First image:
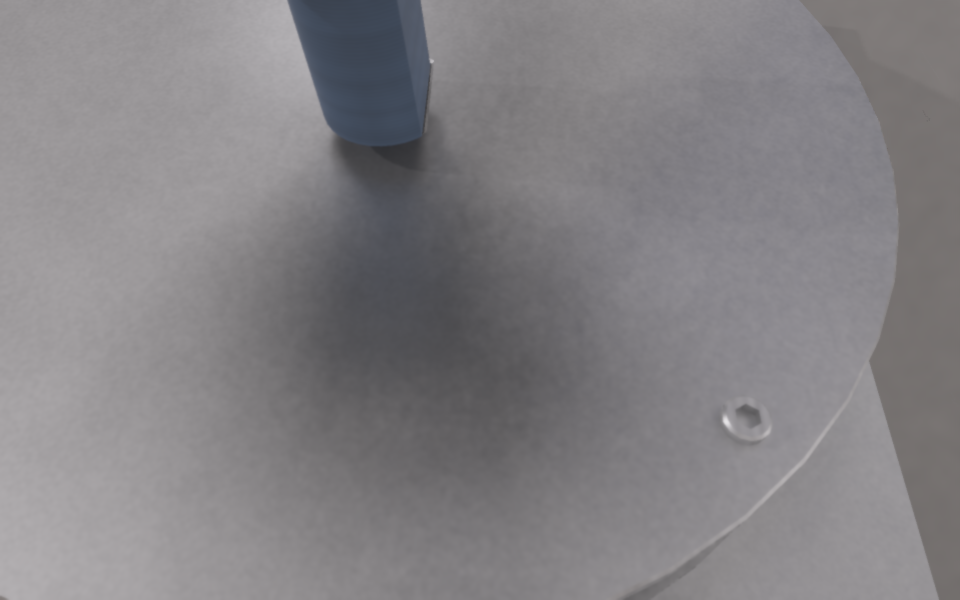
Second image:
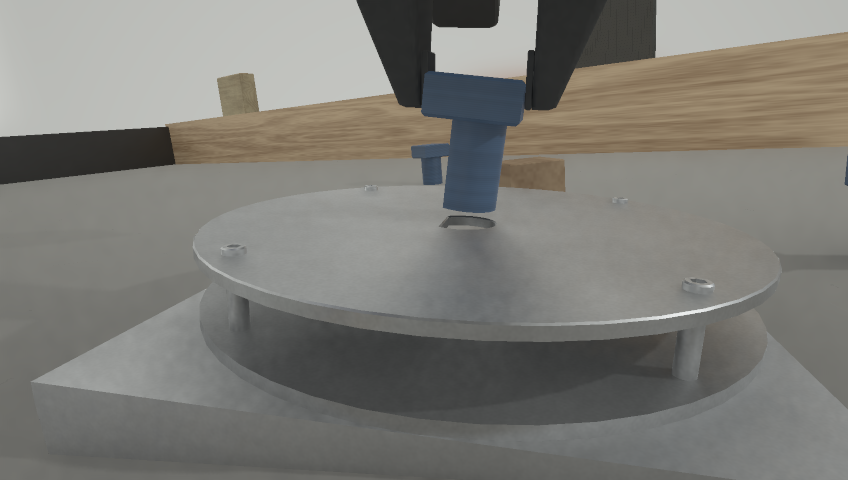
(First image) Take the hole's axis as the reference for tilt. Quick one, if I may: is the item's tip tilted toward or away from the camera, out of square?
Toward
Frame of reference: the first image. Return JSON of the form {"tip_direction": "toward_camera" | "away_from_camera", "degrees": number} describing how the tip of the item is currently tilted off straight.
{"tip_direction": "toward_camera", "degrees": 2.2}
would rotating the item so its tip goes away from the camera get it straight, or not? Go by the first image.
yes
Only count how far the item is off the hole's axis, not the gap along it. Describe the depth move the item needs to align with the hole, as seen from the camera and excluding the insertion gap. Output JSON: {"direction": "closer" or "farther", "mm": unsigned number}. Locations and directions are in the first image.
{"direction": "farther", "mm": 6.4}
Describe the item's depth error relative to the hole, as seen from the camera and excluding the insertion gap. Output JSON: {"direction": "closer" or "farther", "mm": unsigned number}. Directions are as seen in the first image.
{"direction": "closer", "mm": 6.4}
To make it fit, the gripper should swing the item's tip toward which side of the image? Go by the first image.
Left
